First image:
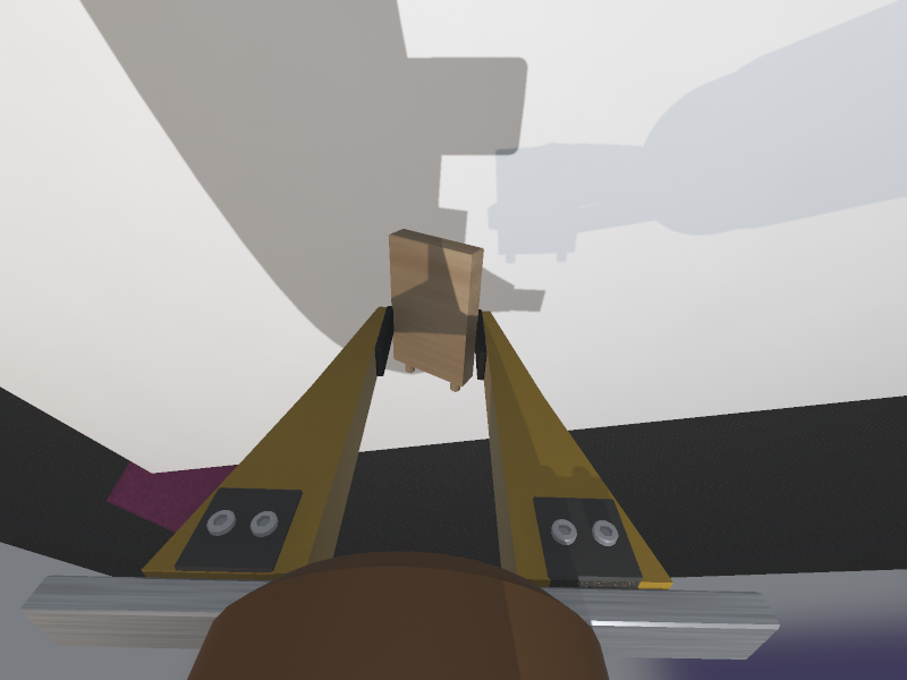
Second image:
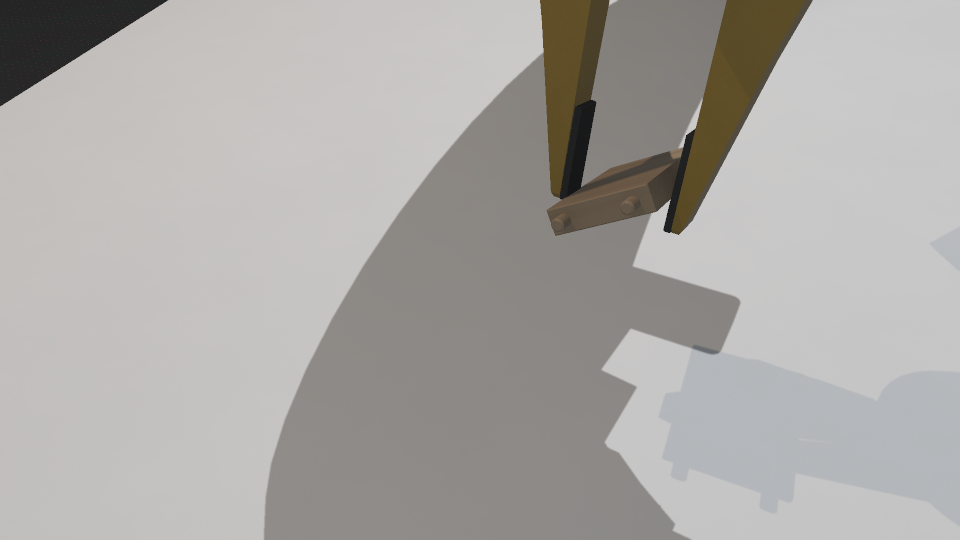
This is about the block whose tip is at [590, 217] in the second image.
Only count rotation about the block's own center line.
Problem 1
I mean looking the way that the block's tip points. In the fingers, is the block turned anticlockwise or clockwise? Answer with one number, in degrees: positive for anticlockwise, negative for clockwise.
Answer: -31
